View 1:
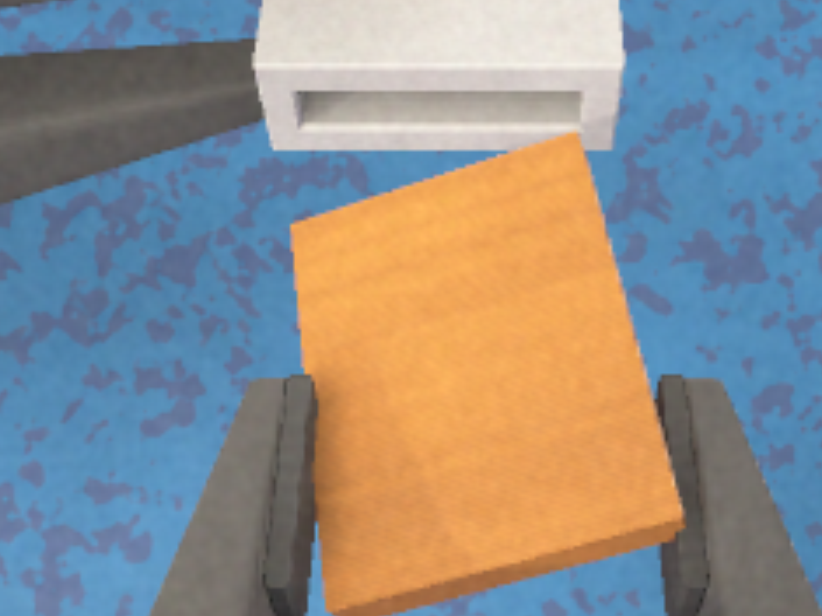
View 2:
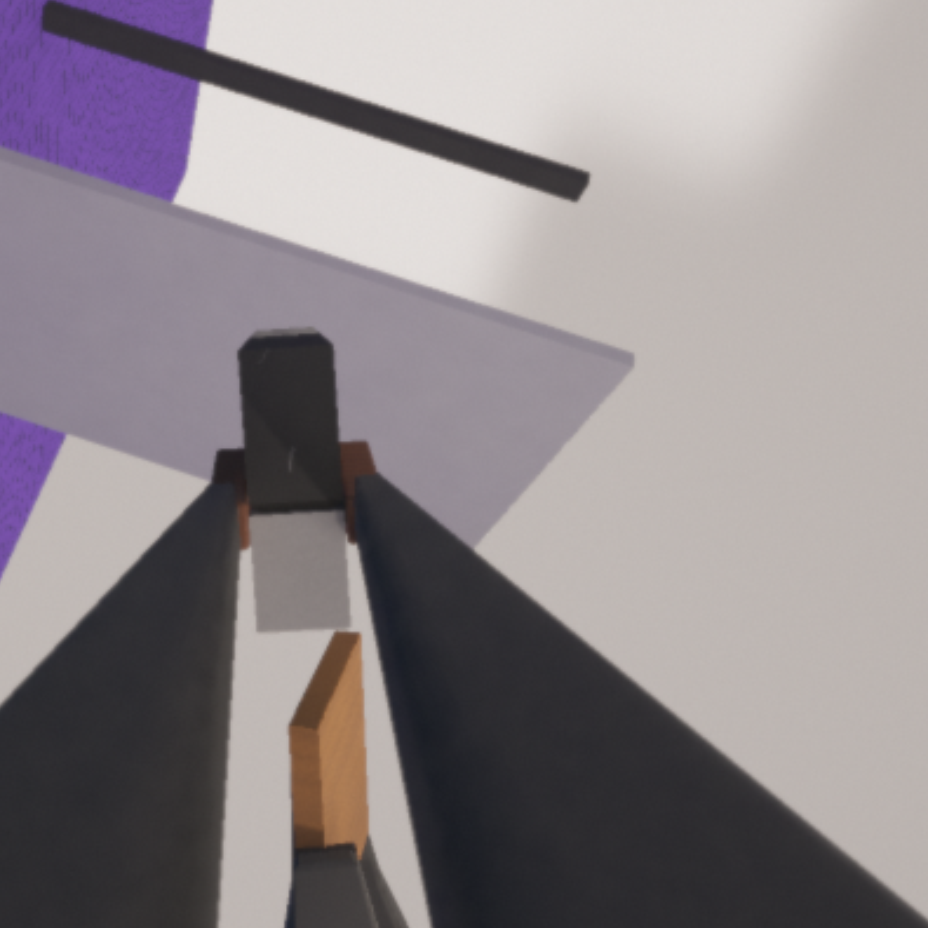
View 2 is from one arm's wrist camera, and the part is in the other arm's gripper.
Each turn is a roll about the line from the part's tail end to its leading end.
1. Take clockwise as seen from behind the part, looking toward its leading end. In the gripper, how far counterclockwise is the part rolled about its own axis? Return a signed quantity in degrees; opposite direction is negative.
17.0

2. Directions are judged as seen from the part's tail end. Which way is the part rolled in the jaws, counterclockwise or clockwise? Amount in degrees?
counterclockwise, 17.0 degrees

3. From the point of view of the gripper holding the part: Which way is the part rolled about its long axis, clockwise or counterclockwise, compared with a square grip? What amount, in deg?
counterclockwise, 17.0 degrees

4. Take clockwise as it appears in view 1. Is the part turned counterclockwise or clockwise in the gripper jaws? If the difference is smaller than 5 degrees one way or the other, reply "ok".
counterclockwise
